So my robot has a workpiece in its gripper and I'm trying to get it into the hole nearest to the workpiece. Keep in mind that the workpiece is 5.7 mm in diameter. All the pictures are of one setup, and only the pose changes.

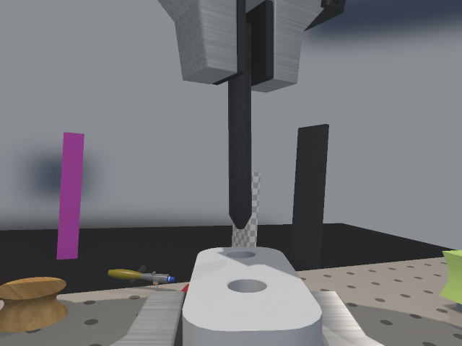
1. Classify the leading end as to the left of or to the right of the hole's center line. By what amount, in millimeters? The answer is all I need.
0.0 mm

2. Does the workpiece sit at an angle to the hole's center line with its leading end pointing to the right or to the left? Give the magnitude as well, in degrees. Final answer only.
0 degrees

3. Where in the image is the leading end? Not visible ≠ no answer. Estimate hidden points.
(240, 228)

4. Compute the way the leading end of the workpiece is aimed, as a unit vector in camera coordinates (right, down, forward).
[0.01, 1.00, 0.02]

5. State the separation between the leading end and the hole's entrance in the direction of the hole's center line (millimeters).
6.4 mm

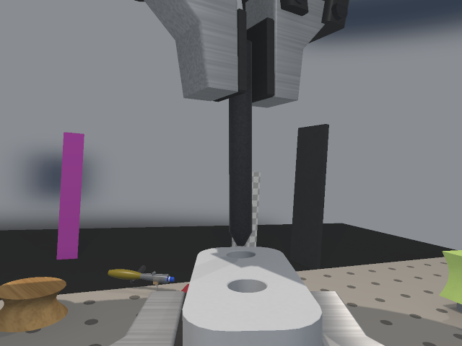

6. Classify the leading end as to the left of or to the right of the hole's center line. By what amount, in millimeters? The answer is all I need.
0.0 mm

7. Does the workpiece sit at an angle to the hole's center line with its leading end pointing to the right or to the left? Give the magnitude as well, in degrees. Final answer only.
0 degrees

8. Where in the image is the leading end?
(240, 245)

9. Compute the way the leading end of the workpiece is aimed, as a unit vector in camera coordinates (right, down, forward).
[0.00, 1.00, 0.03]

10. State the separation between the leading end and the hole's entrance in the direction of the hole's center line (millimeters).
2.2 mm
